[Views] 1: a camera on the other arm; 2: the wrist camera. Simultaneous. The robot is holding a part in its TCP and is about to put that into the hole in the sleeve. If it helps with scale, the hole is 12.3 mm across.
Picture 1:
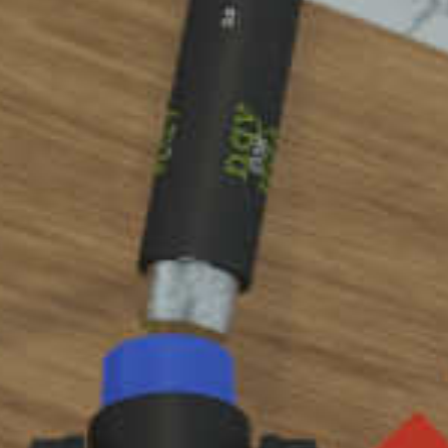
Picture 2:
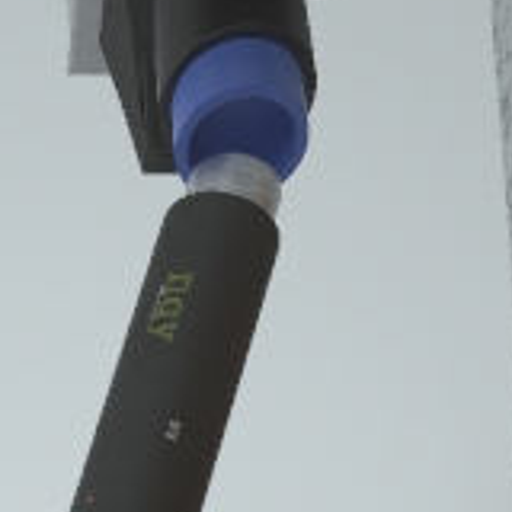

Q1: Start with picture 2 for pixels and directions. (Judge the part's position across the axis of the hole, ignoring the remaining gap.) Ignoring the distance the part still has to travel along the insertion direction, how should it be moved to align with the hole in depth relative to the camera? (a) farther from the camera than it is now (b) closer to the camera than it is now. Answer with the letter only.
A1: b
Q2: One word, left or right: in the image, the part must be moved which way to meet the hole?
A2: right
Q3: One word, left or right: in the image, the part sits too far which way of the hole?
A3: left
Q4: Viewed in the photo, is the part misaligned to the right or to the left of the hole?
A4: Left
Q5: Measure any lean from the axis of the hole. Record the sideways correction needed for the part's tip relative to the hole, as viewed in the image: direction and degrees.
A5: Left, 19°
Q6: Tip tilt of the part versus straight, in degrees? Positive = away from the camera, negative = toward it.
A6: -6°
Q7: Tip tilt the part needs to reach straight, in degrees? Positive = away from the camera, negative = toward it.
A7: +6°
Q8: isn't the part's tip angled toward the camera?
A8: yes
